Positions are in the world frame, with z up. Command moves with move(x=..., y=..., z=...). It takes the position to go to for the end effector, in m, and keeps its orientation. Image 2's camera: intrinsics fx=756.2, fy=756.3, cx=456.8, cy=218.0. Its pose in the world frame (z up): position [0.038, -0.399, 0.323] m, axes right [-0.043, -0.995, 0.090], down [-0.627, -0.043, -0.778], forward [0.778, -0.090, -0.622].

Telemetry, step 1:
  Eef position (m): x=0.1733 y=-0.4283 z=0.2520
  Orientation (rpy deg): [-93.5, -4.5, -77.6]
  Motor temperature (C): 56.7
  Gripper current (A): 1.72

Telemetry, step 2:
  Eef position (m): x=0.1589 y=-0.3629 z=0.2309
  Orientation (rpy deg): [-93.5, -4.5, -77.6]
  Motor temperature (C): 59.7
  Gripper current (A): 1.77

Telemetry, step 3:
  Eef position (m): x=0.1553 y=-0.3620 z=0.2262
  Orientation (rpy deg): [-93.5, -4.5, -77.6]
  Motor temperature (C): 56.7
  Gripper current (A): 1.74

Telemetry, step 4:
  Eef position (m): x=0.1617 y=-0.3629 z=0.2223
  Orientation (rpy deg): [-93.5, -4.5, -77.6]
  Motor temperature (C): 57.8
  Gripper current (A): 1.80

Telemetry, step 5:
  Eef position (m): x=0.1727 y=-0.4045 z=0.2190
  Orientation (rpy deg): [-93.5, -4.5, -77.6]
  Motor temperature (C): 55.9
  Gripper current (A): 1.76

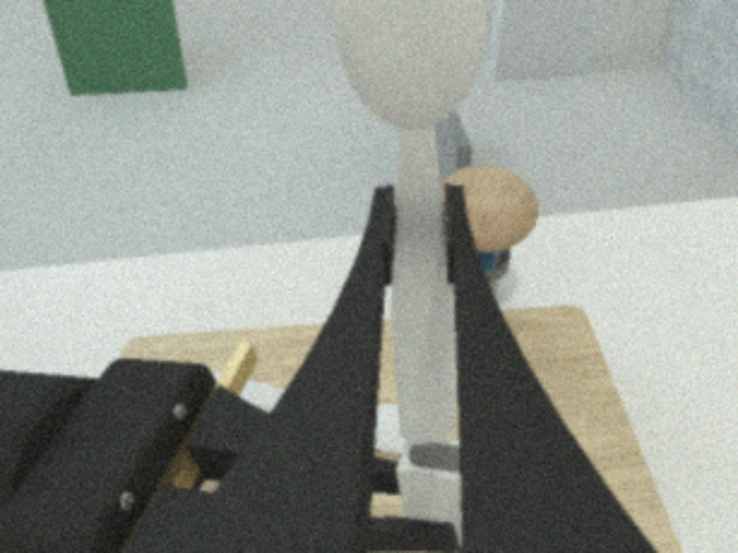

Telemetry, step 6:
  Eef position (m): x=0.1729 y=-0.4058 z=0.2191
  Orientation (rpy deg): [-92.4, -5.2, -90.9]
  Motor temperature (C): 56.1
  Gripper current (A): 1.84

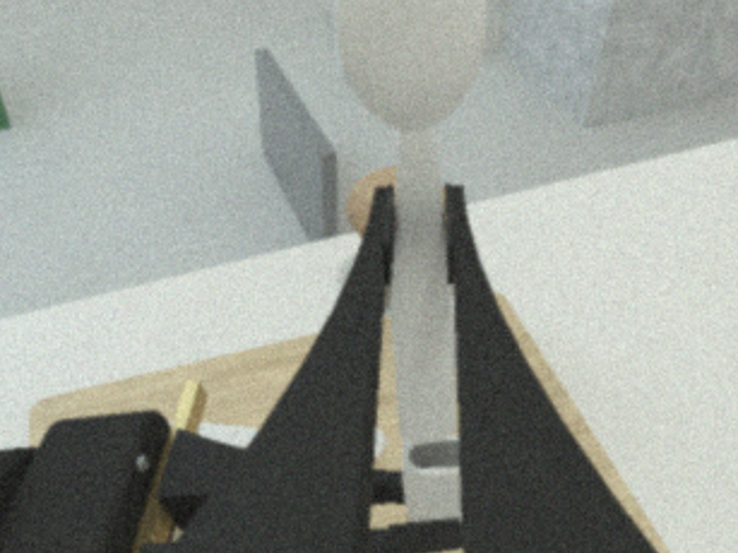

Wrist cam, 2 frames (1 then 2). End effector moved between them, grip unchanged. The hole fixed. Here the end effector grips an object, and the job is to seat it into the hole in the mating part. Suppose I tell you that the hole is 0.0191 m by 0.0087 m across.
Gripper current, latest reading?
1.84 A
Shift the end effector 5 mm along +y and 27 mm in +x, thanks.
move(x=0.1999, y=-0.4008, z=0.2191)
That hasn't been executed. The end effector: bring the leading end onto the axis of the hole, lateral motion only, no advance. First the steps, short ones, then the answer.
Now at x=0.1729 y=-0.4058 z=0.2191
Move by x=-0.0014 y=-0.0036 z=0.0005
x: 0.1729 - 0.0014 = 0.1715
y: -0.4058 - 0.0036 = -0.4094
z: 0.2191 + 0.0005 = 0.2196
Final answer: move(x=0.1715, y=-0.4094, z=0.2196)
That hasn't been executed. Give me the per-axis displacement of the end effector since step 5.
x=0.0002 y=-0.0013 z=0.0001
